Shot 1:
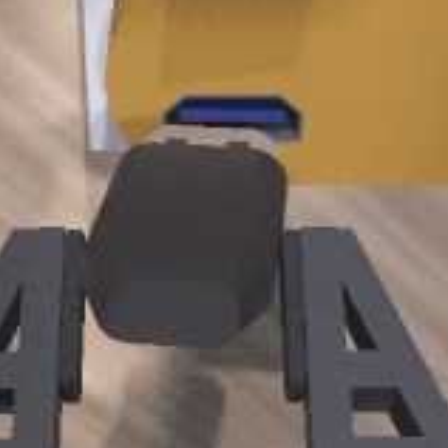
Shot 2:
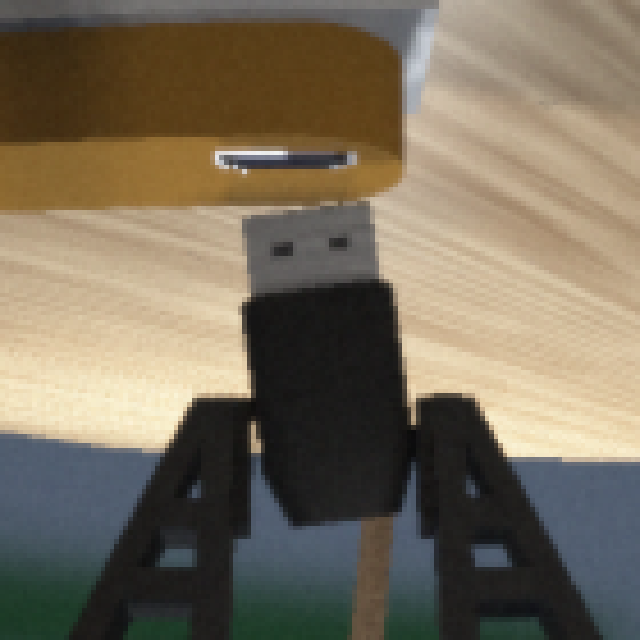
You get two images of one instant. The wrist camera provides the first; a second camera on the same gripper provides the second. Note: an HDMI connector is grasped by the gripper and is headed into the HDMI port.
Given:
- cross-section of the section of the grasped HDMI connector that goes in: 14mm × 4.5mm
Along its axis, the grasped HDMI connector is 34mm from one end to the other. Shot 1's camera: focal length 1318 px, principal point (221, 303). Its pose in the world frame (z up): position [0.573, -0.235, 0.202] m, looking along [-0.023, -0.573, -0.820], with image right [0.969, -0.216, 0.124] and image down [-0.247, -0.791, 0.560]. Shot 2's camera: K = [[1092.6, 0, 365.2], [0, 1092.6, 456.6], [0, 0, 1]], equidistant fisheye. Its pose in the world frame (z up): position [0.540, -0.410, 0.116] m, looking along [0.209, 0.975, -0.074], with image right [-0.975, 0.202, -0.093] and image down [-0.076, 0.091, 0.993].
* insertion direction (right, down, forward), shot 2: [0.00, -1.00, 0.07]

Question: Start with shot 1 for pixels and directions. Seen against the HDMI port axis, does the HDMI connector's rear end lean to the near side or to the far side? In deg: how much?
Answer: 4° to the near side
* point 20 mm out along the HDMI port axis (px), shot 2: (283, 337)
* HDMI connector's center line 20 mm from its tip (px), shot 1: (187, 235)

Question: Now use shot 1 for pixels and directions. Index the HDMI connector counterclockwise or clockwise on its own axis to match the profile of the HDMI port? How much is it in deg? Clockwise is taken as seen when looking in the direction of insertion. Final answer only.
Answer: 0°
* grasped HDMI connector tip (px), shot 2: (306, 212)
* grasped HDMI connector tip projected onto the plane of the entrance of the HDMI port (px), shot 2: (306, 160)
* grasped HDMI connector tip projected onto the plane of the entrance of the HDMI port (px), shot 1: (210, 120)
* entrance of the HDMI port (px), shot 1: (232, 118)

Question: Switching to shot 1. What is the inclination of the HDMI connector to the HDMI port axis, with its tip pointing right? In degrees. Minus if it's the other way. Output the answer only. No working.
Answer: 7

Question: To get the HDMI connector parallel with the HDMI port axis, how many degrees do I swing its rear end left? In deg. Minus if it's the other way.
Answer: -7
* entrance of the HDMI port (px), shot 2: (285, 161)
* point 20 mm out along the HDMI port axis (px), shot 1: (239, 213)

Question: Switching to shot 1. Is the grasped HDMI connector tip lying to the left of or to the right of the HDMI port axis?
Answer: left
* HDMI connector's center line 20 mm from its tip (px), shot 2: (329, 393)
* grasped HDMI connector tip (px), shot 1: (211, 146)
